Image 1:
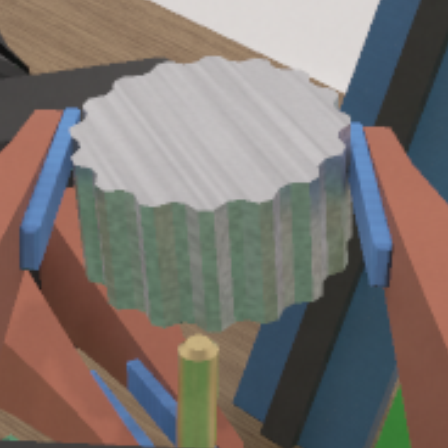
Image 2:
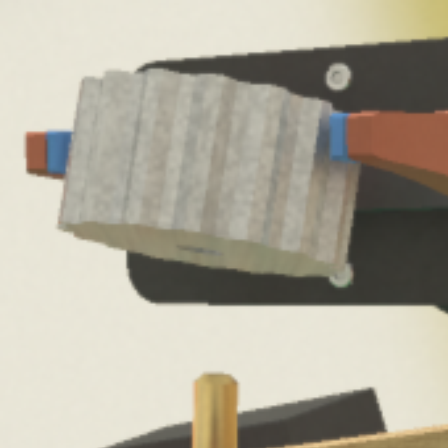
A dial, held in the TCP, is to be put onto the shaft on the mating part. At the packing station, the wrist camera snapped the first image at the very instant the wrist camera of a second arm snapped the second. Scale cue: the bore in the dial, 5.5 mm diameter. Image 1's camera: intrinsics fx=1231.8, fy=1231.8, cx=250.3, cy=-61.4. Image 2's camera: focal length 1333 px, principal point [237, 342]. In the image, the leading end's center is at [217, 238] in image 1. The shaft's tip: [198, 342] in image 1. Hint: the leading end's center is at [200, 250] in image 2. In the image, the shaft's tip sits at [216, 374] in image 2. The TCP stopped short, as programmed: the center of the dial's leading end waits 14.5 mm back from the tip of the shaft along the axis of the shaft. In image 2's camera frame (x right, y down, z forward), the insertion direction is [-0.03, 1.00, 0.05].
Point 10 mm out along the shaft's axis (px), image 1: [200, 273]
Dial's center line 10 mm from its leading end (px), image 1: [212, 172]
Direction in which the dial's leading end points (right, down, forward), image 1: [0.04, 0.91, 0.40]
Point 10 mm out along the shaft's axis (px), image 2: [218, 289]
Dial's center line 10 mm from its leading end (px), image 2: [213, 166]
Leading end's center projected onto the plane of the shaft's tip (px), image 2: [197, 373]
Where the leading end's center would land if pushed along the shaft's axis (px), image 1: [214, 338]
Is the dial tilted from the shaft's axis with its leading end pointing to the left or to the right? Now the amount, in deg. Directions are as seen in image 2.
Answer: 7.4 degrees left
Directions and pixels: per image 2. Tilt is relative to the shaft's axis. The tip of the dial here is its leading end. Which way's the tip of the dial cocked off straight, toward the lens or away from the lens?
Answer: Toward
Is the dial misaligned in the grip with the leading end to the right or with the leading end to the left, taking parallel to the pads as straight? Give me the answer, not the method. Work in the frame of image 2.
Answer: Left
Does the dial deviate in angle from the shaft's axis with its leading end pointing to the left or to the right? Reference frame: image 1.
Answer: Right
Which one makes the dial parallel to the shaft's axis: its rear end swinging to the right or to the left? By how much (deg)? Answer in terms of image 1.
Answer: 4.5 degrees right
